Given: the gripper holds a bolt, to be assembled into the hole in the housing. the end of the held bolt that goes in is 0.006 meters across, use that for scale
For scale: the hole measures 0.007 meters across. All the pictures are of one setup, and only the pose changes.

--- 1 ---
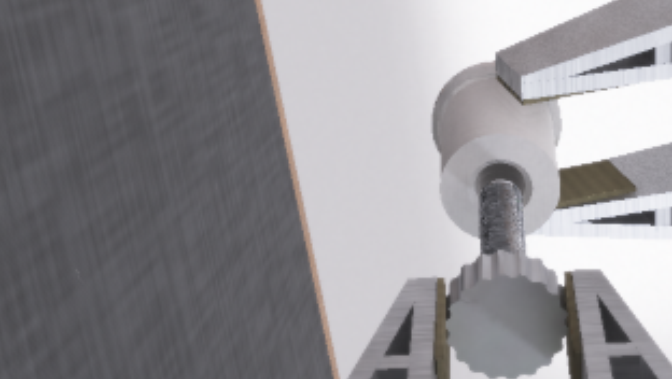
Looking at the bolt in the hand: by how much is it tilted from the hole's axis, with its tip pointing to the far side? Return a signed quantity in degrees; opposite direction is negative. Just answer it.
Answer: 0
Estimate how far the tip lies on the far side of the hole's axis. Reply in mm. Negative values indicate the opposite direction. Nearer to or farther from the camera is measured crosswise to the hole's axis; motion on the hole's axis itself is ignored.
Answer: 0.0
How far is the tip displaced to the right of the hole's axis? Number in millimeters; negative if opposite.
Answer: 0.0
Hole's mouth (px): (500, 188)
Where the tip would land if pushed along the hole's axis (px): (500, 188)

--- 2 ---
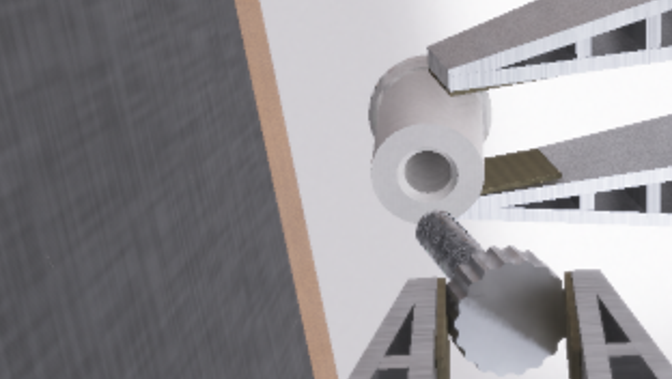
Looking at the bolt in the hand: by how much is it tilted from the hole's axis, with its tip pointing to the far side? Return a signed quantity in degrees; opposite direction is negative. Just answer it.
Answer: 10
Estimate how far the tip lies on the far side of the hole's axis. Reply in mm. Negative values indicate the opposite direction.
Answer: -0.5
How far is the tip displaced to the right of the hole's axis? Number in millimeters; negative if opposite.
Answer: 1.5
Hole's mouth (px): (427, 175)
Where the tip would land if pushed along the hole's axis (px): (438, 172)

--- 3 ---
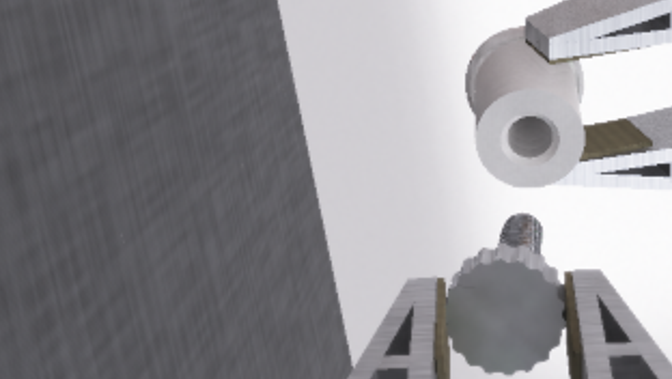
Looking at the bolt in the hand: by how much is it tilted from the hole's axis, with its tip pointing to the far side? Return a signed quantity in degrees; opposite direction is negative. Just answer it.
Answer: 11
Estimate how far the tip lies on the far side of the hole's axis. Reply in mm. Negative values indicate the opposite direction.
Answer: 2.5
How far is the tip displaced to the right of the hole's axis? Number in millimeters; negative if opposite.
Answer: -2.2
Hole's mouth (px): (530, 139)
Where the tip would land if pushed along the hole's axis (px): (516, 155)

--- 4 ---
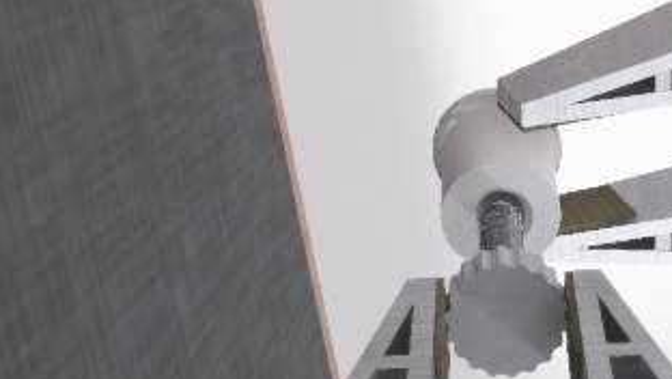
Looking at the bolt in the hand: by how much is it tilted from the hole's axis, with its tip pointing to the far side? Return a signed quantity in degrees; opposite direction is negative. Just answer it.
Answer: 7
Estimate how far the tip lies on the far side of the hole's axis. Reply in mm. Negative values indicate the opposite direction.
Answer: -0.3
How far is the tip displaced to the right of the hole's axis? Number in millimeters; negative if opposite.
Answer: -0.1
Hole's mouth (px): (500, 216)
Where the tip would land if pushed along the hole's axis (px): (500, 214)

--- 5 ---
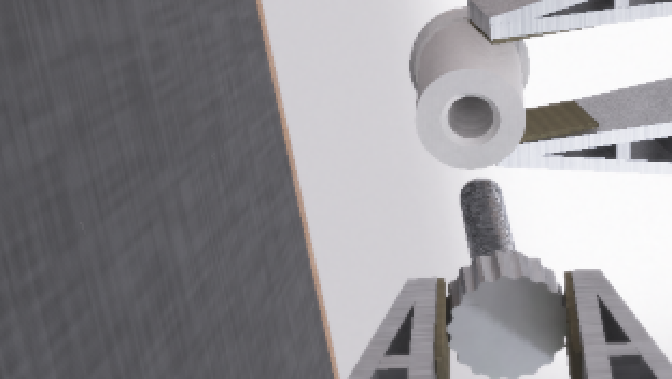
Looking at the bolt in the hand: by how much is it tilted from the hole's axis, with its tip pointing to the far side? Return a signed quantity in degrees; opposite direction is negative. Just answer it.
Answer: -1
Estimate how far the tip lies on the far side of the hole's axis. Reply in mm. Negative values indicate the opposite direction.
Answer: 0.5
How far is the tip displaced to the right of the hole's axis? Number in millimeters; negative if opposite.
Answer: 1.3
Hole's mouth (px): (470, 119)
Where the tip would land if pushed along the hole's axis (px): (479, 122)

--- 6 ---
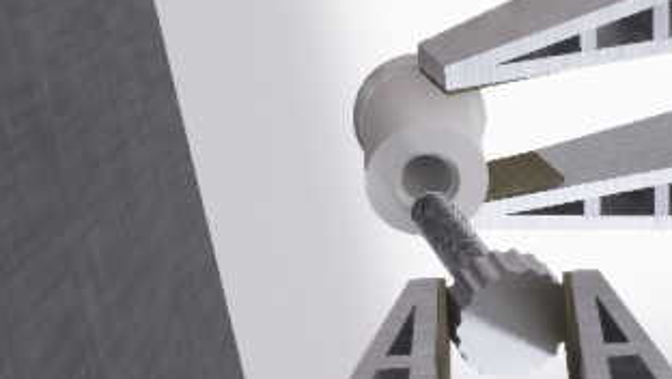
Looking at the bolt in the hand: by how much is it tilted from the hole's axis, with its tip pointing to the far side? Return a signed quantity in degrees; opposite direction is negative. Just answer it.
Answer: 0
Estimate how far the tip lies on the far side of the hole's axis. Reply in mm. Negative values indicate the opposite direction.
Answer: 3.9
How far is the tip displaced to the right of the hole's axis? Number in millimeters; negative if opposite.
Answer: 0.1
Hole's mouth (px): (427, 181)
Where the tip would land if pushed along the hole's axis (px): (430, 207)
